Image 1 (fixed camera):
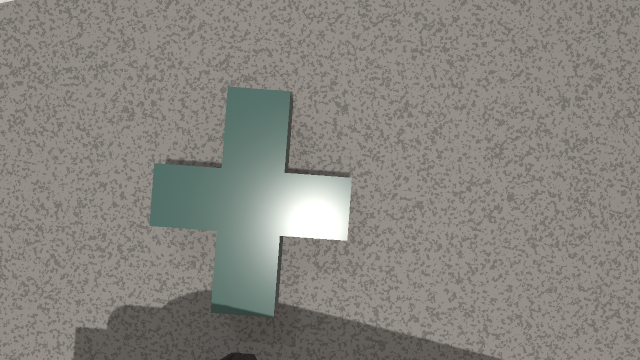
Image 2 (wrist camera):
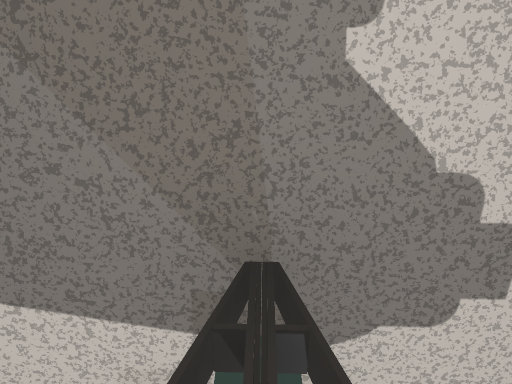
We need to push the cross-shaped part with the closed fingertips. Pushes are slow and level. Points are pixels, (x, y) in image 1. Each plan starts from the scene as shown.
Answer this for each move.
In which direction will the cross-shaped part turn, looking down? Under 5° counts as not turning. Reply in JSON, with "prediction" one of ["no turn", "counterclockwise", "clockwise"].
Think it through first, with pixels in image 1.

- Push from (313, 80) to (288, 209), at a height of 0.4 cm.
Center of mass: (254, 200)
Looking along the push, its line passes 1.4 cm left of the center of mass.
Pushing on the left turns it clockwise.
Answer: {"prediction": "clockwise"}

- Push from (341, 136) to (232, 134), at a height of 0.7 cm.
Center of mass: (254, 200)
Looking along the push, its line passes 2.7 cm right of the center of mass.
Pushing on the right turns it counterclockwise.
Answer: {"prediction": "counterclockwise"}

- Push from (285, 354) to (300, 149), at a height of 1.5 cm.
Center of mass: (254, 200)
Looking along the push, its line passes 1.8 cm right of the center of mass.
Pushing on the right turns it counterclockwise.
Answer: {"prediction": "counterclockwise"}

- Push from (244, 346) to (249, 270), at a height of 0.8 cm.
Center of mass: (254, 200)
The line of the push goes through the center of mass.
That leaves almost no lever to turn it.
Answer: {"prediction": "no turn"}

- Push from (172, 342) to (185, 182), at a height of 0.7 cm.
Center of mass: (254, 200)
Looking along the push, its line passes 3.0 cm left of the center of mass.
Pushing on the left turns it clockwise.
Answer: {"prediction": "clockwise"}
